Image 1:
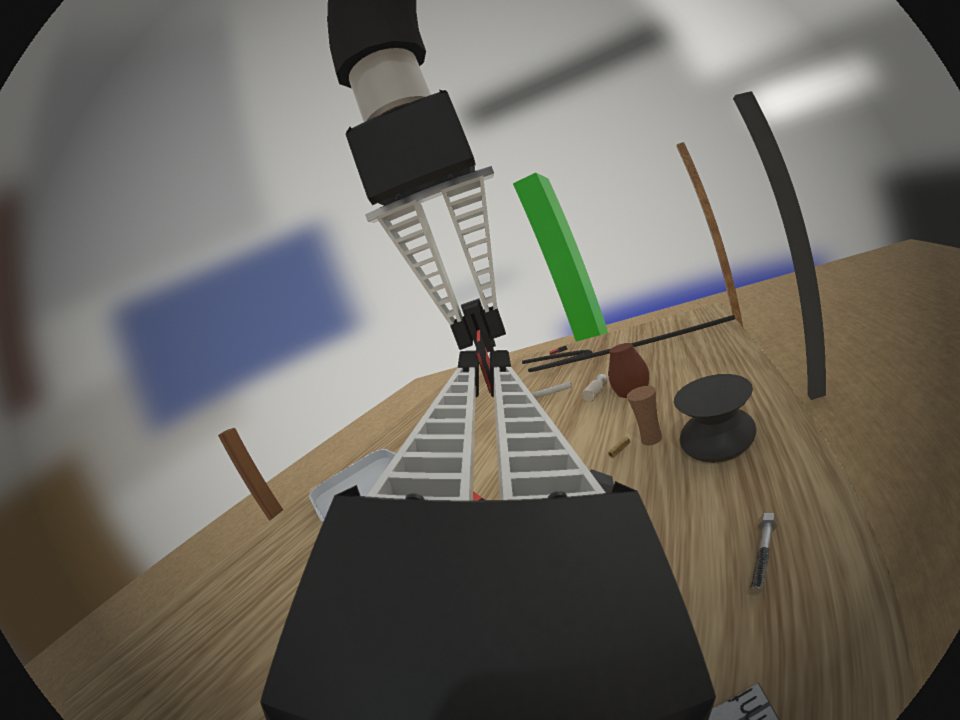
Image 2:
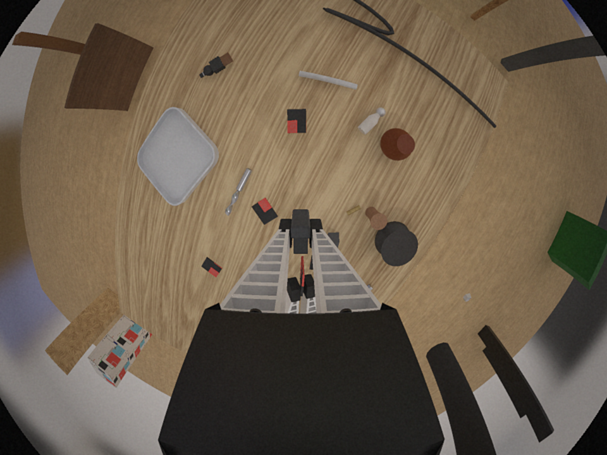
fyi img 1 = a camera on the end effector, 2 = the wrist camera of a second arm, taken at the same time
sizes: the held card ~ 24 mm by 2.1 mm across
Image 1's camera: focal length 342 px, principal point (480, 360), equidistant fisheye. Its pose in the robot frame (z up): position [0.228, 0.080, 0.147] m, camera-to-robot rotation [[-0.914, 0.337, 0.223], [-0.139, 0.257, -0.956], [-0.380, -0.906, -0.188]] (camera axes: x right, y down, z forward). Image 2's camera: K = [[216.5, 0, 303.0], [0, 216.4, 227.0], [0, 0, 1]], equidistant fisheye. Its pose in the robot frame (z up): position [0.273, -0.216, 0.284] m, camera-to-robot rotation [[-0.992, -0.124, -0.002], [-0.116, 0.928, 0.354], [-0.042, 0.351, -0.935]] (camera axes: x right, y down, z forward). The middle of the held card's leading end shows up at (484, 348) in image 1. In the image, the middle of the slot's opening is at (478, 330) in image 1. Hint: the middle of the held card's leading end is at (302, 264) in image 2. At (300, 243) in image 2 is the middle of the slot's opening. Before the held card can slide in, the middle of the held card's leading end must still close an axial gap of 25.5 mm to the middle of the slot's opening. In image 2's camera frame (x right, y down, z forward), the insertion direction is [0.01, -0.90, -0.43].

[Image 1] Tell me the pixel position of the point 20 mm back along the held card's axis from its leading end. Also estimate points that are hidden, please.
(484, 363)
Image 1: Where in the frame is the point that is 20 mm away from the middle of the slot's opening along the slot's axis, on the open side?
(477, 338)
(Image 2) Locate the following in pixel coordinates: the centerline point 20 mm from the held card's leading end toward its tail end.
(301, 279)
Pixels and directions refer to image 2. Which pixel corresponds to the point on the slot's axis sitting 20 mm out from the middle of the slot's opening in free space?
(300, 263)
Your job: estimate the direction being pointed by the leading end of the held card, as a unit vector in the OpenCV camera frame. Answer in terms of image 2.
[0.05, -0.83, -0.55]
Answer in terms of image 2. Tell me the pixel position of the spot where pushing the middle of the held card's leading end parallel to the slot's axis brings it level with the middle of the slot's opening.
(303, 240)
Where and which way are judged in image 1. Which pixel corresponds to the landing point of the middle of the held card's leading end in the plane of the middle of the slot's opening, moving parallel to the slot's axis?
(484, 338)
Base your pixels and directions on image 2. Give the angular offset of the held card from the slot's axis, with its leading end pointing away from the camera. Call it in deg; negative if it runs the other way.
-8
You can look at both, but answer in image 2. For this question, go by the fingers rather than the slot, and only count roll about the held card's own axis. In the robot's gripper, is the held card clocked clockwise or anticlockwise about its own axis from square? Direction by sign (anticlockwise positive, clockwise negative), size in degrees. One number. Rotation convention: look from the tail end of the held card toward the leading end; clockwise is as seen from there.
+16
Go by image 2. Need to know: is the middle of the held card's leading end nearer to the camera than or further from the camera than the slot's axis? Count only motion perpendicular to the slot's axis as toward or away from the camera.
further
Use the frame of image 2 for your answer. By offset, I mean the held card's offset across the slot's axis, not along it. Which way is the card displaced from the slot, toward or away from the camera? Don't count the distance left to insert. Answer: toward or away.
away
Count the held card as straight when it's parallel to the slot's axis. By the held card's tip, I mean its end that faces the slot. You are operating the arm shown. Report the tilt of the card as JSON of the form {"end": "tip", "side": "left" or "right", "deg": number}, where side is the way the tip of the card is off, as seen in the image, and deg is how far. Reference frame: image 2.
{"end": "tip", "side": "right", "deg": 3}
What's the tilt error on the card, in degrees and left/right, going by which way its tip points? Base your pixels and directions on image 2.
3° right
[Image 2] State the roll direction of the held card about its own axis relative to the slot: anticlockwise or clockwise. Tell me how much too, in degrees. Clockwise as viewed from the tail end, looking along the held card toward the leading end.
2 degrees clockwise
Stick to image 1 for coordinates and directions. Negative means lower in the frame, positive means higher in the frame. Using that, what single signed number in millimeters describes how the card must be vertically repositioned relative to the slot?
+5.1 mm
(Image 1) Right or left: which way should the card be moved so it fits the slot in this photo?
left
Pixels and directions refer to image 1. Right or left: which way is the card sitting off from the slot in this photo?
right
